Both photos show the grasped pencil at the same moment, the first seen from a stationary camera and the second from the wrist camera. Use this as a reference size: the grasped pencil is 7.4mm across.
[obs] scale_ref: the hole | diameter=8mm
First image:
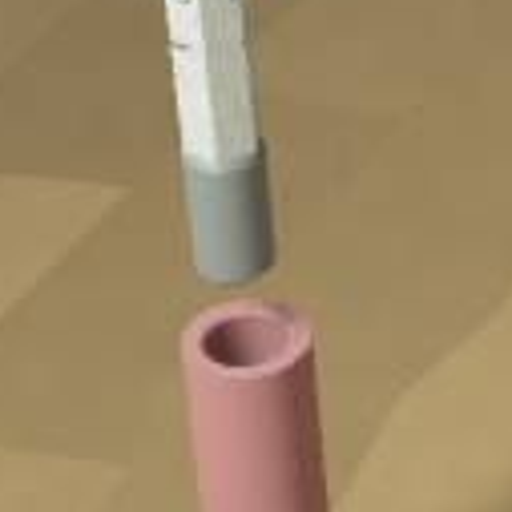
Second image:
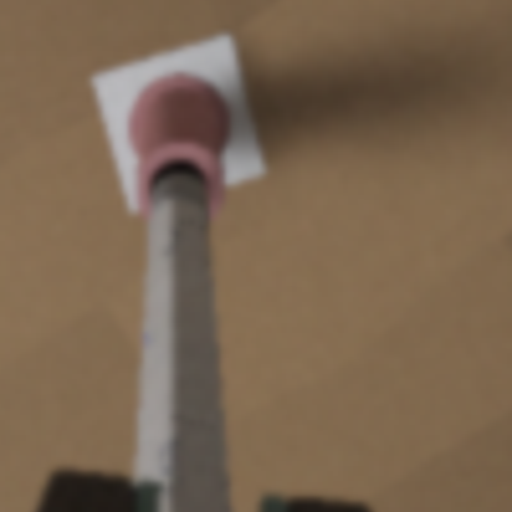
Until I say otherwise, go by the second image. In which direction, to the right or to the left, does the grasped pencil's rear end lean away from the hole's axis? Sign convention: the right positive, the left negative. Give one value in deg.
0
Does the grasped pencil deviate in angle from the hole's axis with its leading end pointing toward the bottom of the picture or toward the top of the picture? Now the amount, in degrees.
0 degrees
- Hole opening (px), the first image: (246, 338)
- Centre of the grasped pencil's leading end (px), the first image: (236, 267)
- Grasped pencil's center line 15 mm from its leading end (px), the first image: (221, 132)
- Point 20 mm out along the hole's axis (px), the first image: (227, 162)
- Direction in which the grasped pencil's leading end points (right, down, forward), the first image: [-0.01, 0.84, 0.55]
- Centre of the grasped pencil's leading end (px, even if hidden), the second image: (180, 201)
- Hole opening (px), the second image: (180, 189)
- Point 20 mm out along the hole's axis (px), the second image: (180, 224)
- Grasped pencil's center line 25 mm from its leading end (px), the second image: (180, 248)
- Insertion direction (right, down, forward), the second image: [0.06, -0.43, 0.90]
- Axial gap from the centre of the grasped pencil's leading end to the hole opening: 8.2 mm
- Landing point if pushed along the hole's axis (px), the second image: (179, 187)
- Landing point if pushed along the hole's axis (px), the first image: (244, 337)
